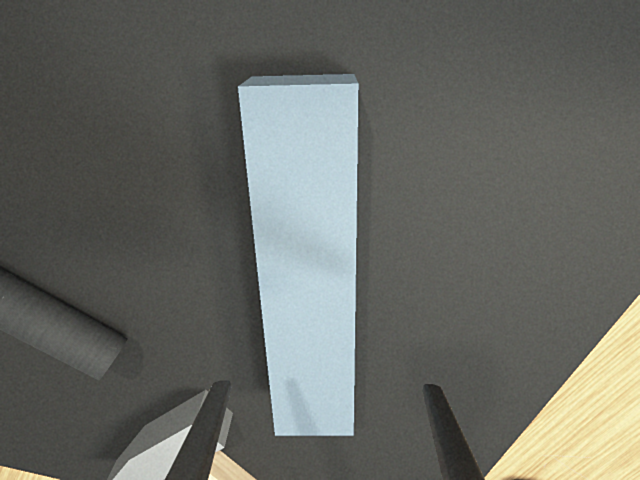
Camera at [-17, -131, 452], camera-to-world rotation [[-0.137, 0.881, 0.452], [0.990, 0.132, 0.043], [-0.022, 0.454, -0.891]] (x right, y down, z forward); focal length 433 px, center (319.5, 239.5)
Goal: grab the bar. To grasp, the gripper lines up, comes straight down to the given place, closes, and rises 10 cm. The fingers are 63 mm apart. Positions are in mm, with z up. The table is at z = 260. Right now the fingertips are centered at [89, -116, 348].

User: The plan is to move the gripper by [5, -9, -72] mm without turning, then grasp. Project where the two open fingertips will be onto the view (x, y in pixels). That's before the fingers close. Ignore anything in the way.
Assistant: [243, 278] and [374, 280]

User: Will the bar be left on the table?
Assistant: No.

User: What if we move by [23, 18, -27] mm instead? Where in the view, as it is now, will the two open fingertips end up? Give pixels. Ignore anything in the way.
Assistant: [285, 381] and [439, 383]

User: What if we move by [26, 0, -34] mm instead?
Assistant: [244, 369] and [392, 371]

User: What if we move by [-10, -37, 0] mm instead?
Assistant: [115, 348] and [314, 351]
